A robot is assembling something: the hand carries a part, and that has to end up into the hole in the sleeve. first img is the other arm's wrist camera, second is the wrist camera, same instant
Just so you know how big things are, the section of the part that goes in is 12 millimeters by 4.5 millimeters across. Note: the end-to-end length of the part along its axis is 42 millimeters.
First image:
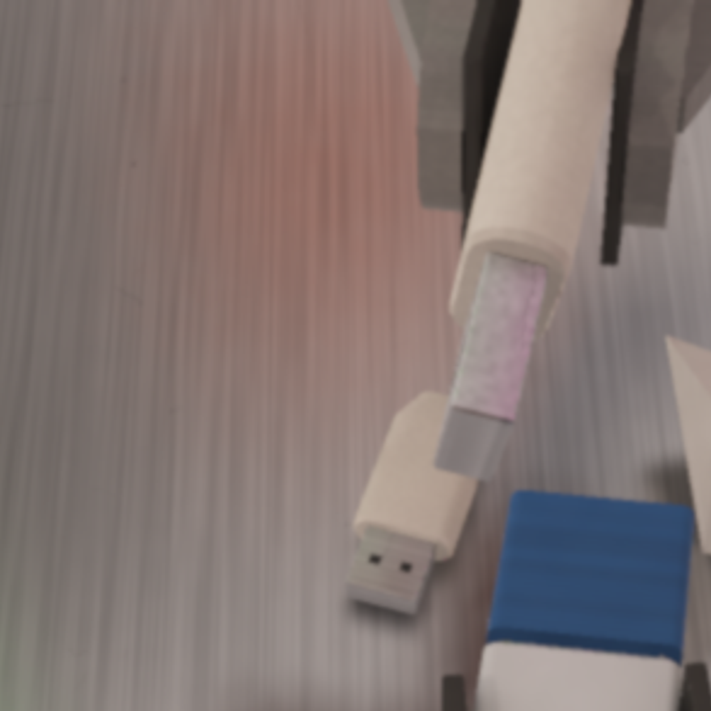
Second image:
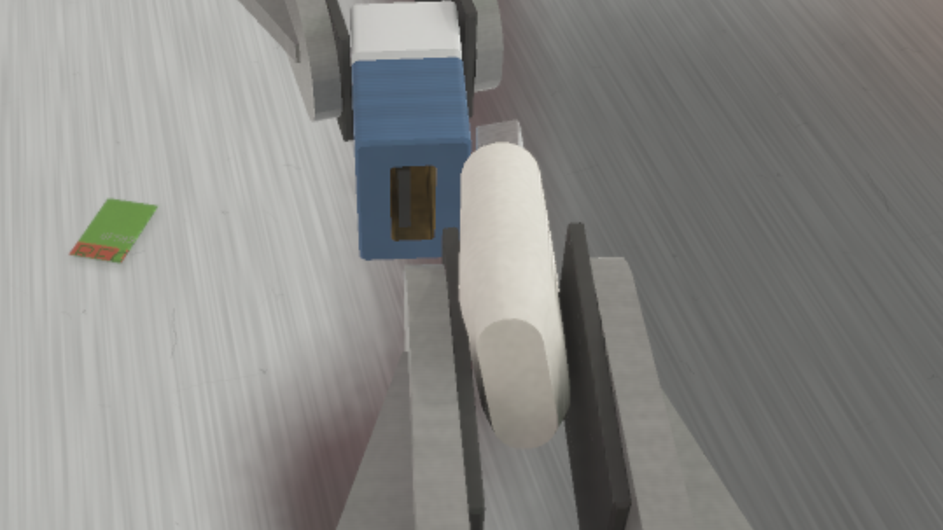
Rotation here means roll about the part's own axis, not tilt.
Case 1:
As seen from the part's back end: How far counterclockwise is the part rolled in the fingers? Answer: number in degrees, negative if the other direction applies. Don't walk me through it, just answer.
10

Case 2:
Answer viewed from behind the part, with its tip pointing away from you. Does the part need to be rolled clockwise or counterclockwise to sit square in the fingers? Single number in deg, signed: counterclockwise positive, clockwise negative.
-10

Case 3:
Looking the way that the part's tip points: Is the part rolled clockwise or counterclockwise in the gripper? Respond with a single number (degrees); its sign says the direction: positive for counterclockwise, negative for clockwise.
10

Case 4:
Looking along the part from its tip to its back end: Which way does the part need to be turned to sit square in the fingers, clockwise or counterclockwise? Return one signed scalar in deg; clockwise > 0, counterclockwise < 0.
-10
